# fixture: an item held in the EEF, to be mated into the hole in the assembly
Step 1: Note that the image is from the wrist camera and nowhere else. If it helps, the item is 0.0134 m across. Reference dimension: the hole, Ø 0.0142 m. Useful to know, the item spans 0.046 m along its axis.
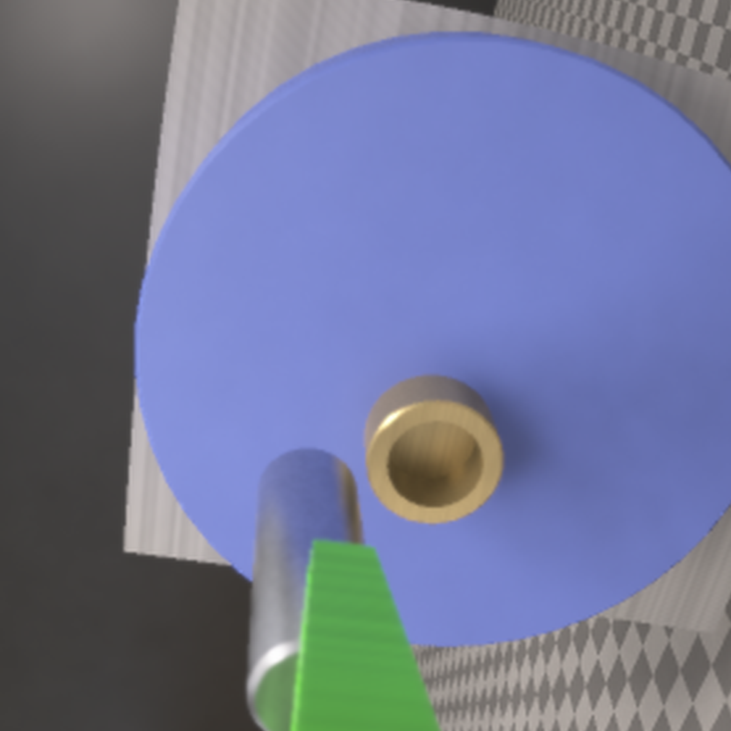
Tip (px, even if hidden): x=307, y=492
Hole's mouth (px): x=435, y=465
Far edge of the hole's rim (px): x=437, y=507
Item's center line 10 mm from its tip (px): x=308, y=526
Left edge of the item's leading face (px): x=263, y=496
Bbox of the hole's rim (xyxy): [387, 421, 483, 507]
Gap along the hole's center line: 13.5 mm
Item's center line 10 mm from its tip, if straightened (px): x=305, y=529
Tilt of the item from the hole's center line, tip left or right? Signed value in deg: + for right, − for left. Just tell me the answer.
-3
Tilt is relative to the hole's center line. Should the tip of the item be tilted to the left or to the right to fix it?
The tip should be tilted to the right.
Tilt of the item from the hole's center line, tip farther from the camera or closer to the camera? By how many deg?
2 degrees farther
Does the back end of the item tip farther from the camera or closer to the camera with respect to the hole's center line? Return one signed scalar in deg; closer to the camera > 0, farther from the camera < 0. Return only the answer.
2
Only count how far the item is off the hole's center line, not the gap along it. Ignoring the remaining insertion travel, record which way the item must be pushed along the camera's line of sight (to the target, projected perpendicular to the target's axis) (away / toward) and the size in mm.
Away, 4.1 mm
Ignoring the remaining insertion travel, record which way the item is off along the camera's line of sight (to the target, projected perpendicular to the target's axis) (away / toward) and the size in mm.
Toward, 4.1 mm
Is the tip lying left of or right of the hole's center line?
Left
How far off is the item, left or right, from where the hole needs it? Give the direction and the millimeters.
18.2 mm left
